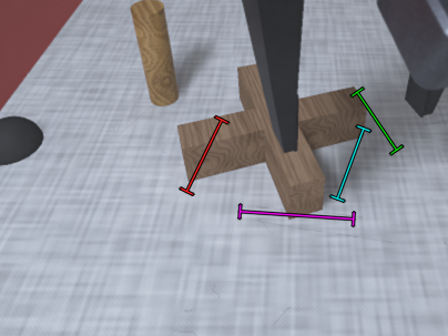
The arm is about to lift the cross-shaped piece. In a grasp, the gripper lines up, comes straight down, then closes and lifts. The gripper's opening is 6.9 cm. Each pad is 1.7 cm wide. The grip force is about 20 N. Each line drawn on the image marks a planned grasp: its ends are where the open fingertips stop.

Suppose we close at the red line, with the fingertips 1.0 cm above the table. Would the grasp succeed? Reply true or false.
true
